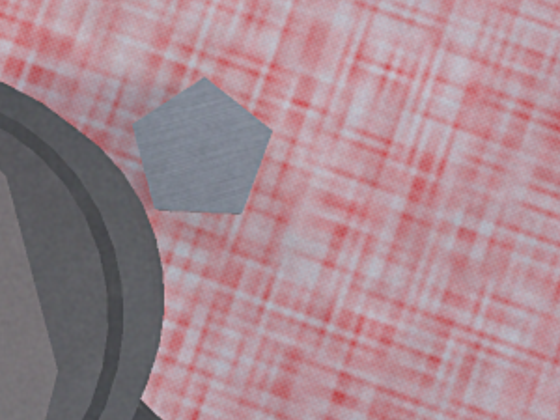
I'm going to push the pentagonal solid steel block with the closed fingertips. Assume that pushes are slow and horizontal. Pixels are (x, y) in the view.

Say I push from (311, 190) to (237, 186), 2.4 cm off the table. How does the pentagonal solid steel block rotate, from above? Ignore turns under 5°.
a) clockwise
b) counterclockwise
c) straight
a
